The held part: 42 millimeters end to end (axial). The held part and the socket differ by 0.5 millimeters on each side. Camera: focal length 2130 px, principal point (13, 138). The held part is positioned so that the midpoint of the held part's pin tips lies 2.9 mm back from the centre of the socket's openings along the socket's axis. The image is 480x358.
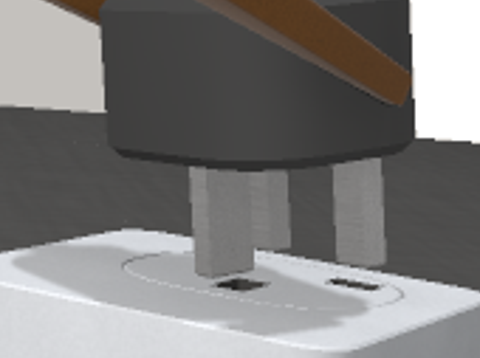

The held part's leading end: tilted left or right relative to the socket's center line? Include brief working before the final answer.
Leading end at (264, 266)
30 mm back along its center line: (254, 68)
If it were straight, that would be at (285, 69)
The difference has a component of 30.8 px left
At about 6.76 px/mm, that's 30.8 / 6.76 = 4.6 mm
Its rear end leans asin(4.6 / 30) = 9° that way, so its leading end points right
Answer: right

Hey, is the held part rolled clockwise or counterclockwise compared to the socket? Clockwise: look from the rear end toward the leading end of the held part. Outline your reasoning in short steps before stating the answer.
Across its leading end, its midline runs from (203, 277) to (323, 255)
Matched to the socket, that would run from (230, 280) to (297, 252)
So it's rolled about 26° clockwise
Answer: clockwise
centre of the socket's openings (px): (262, 279)
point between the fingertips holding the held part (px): (287, 69)
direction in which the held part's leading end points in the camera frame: [0.07, 0.99, 0.12]
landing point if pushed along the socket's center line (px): (262, 285)
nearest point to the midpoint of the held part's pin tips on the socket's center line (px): (264, 260)
